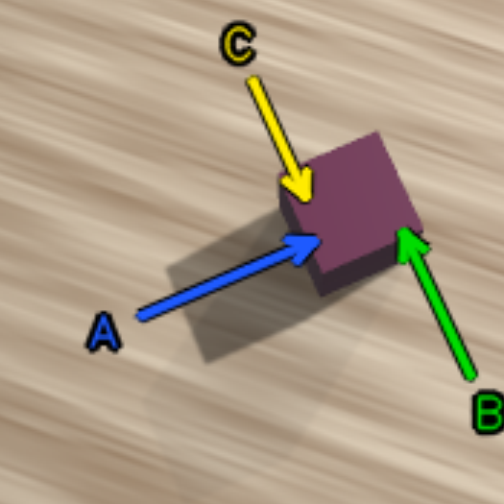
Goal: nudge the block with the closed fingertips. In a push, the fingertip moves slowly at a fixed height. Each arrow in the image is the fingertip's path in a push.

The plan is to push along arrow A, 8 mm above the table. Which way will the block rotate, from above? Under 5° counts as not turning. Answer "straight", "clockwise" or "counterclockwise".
straight
